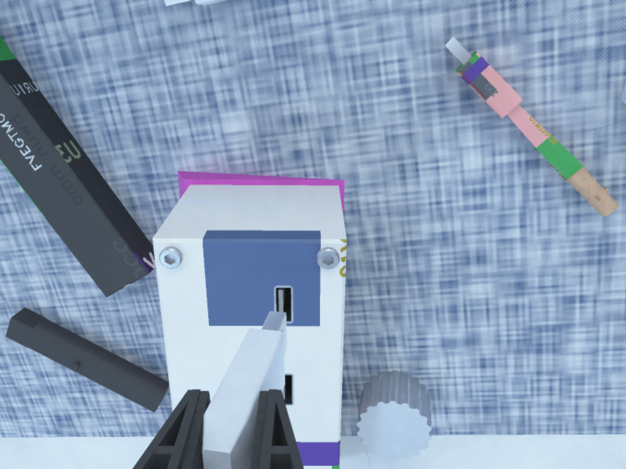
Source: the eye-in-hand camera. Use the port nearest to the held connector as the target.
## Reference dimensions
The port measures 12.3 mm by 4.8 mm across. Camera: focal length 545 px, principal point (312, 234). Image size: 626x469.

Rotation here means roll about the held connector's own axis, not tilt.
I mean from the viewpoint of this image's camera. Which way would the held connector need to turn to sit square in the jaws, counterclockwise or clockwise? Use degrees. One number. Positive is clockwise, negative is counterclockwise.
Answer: 0.0
